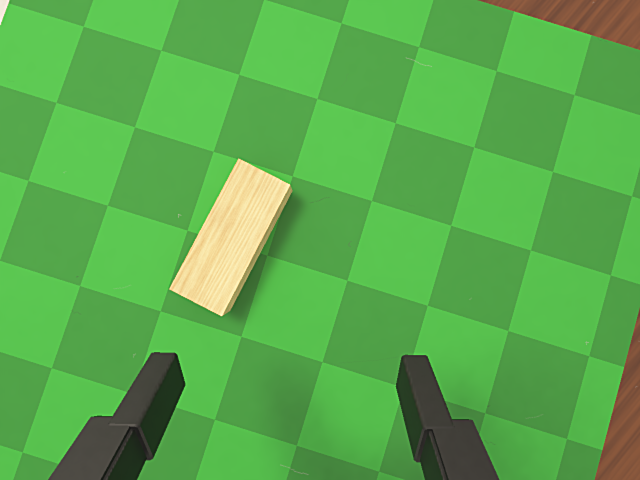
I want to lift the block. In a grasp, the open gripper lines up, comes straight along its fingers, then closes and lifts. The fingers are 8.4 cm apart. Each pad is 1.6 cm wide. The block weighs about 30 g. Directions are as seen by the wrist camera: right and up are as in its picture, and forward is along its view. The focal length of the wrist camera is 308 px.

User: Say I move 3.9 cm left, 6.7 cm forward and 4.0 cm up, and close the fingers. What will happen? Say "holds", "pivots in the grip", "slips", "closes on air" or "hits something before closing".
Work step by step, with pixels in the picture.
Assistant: Open fingertips: (167, 256) and (305, 257)
Their height above the table: 0.9 cm
Way in: clear.
The fingers overlap it by 1.4 cm from their tips.
Width at the pads: 4.2 cm
Once gripped, the pads press on it head-on.
Weight: about 30 g
Center of mass: (234, 237)
The pads can hold that.
Answer: holds

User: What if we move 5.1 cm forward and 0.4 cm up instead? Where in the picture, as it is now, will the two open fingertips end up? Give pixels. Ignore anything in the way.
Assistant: (223, 322) and (374, 324)

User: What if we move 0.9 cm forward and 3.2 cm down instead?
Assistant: (192, 436) and (392, 438)
